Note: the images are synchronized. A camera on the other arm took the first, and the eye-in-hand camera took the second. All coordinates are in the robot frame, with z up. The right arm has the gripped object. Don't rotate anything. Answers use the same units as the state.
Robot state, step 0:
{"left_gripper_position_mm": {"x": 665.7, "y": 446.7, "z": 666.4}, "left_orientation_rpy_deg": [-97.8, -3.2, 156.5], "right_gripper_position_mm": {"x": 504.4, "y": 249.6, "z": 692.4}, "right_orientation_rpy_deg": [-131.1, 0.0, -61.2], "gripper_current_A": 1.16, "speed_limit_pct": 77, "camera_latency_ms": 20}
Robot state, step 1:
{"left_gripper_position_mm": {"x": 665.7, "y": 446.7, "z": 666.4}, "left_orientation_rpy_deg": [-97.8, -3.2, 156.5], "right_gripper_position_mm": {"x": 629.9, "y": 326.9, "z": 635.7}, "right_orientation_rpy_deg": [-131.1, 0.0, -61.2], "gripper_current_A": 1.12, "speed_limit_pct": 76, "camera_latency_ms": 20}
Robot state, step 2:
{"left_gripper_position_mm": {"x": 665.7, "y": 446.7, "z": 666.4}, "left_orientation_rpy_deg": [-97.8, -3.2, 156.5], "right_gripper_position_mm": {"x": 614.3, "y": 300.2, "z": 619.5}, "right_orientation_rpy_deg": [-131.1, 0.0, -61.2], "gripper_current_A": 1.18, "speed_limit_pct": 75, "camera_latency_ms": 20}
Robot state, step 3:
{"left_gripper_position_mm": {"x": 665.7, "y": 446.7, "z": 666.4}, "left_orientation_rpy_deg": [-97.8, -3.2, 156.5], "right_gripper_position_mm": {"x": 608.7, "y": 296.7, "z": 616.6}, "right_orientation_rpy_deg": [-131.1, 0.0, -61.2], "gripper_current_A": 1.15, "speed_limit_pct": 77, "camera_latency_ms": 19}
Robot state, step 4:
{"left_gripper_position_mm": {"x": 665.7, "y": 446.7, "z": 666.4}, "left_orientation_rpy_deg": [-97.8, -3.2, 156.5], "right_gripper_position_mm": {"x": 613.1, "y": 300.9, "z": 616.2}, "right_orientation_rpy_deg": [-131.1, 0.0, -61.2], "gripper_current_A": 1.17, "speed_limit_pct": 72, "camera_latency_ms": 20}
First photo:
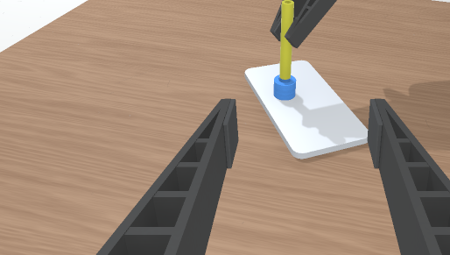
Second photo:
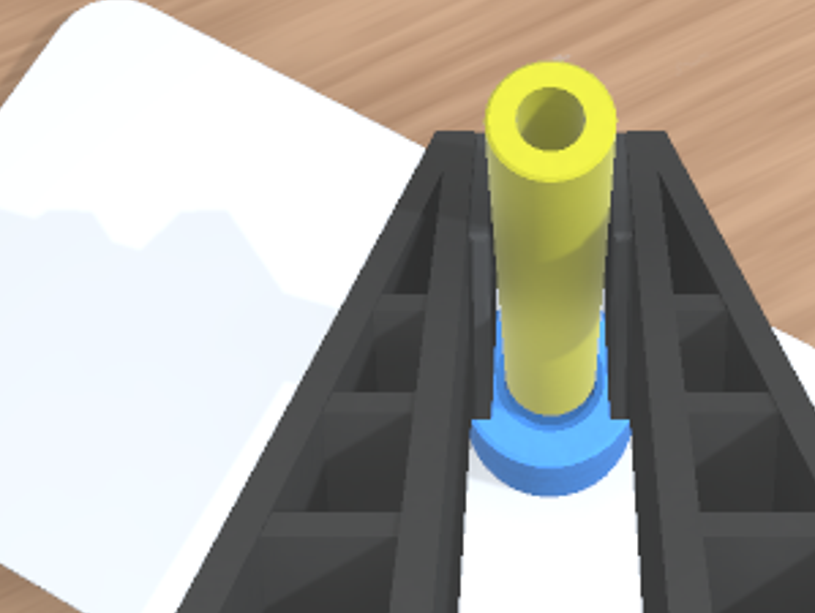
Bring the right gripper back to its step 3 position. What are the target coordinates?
{"x": 608.7, "y": 296.7, "z": 616.6}
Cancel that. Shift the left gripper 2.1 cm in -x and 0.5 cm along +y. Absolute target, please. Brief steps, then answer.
Now at {"x": 665.7, "y": 446.7, "z": 666.4}
Move by {"x": -21.0, "y": 5.0, "z": 0.0}
x: 665.7 - 21.0 = 644.7
y: 446.7 + 5.0 = 451.7
z: 666.4 + 0.0 = 666.4
Answer: {"x": 644.7, "y": 451.7, "z": 666.4}
